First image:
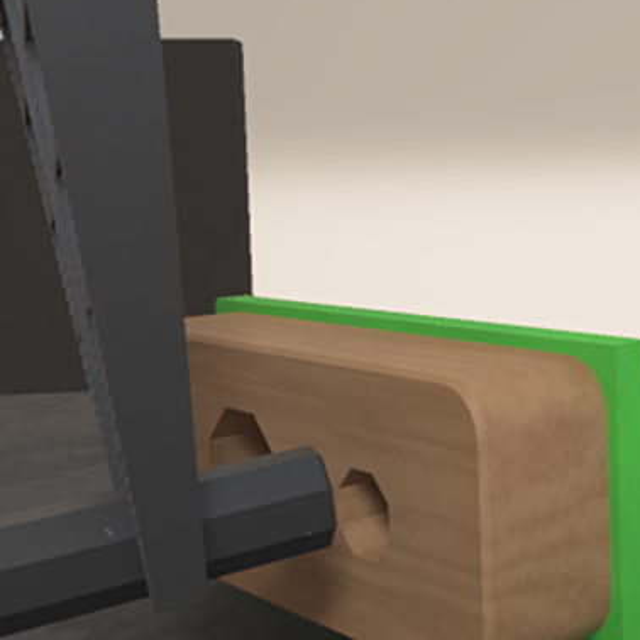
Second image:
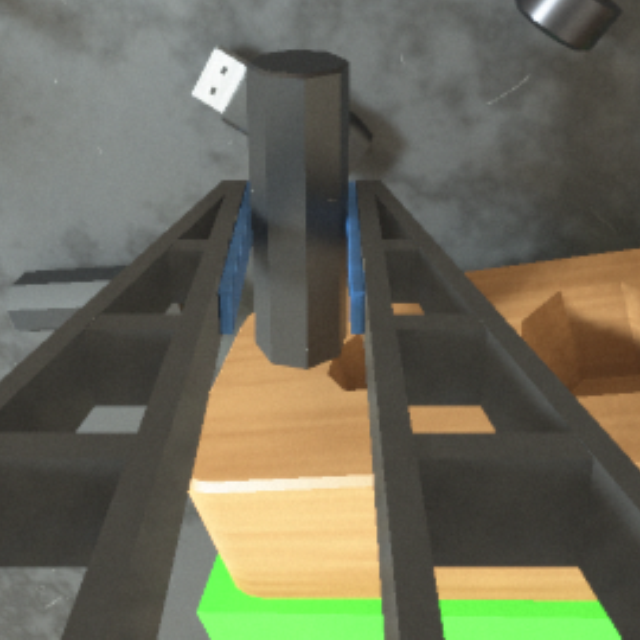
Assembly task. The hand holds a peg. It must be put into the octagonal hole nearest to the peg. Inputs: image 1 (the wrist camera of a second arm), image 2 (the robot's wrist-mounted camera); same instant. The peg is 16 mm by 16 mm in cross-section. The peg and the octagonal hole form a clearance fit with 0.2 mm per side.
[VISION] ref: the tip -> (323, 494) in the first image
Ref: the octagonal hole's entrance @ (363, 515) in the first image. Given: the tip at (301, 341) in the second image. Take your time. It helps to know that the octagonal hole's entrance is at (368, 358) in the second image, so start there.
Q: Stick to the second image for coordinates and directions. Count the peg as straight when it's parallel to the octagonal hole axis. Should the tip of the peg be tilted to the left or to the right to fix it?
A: The tip should be tilted to the right.
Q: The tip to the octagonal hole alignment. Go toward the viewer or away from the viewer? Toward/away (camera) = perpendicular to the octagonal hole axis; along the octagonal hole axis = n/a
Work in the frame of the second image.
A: away
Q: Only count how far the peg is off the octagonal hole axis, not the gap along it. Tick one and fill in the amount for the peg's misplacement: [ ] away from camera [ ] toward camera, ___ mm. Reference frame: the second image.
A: Toward camera, 4 mm
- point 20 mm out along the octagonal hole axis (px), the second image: (338, 276)
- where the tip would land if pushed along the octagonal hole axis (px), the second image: (322, 392)
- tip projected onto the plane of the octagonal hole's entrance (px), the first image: (387, 478)
